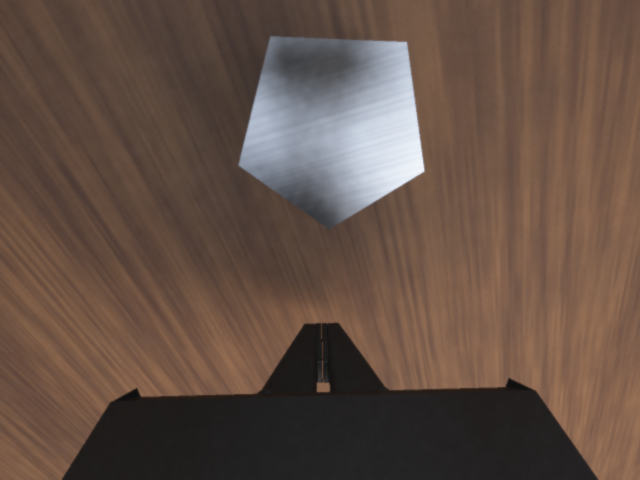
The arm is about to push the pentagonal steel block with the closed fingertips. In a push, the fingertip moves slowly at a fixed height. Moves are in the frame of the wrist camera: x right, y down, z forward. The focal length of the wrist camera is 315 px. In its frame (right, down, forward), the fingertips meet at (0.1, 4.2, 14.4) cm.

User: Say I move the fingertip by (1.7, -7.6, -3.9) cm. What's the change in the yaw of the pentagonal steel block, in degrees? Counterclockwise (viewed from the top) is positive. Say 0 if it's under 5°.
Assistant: 16

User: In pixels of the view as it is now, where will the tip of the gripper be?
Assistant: (374, 139)

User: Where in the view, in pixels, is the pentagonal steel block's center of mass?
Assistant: (330, 127)

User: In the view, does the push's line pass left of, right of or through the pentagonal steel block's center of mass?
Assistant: Right of it
